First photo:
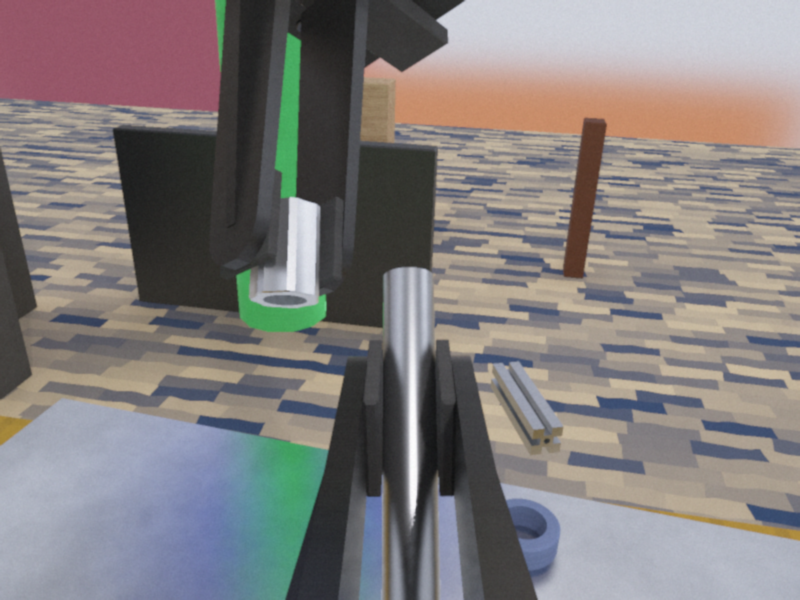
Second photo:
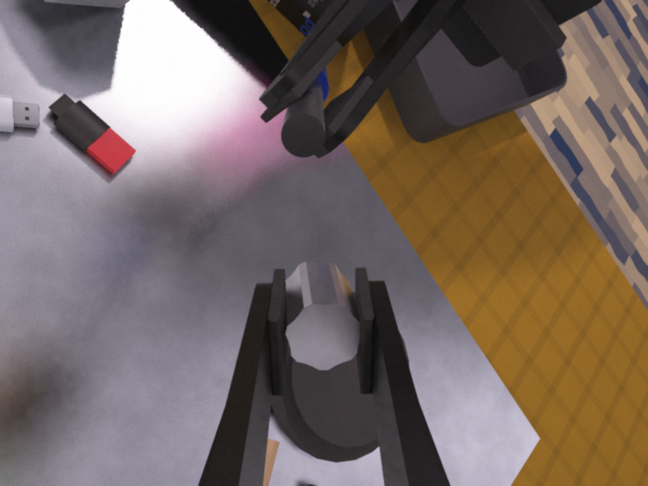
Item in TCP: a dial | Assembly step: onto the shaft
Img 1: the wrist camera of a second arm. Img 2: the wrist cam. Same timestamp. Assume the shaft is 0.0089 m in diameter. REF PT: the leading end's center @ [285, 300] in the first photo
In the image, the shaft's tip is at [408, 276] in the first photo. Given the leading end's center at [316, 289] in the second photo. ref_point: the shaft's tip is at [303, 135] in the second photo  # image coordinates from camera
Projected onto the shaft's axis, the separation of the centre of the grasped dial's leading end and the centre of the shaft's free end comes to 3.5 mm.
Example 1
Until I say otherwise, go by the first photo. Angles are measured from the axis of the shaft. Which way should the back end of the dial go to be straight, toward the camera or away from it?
Away from the camera, by 6°.

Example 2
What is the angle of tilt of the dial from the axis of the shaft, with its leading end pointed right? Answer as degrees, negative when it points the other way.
1

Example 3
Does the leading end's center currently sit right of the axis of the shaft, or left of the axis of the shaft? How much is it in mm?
24 mm left

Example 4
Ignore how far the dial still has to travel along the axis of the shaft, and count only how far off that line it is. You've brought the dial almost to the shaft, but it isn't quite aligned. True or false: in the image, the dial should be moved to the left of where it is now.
False

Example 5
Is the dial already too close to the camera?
No

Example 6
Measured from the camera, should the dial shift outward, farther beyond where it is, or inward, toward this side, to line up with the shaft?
Inward
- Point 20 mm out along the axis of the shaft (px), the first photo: [407, 178]
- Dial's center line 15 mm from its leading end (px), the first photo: [287, 232]
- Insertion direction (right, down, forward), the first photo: [0.00, 0.94, -0.34]
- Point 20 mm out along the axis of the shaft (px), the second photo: [300, 164]
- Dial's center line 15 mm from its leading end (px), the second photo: [322, 323]
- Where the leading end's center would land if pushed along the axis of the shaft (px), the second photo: [316, 282]
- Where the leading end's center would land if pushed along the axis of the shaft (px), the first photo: [284, 316]

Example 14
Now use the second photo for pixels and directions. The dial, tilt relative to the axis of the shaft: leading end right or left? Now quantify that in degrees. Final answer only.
4° left

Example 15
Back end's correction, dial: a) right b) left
b

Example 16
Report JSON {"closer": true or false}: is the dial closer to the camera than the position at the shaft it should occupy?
{"closer": false}
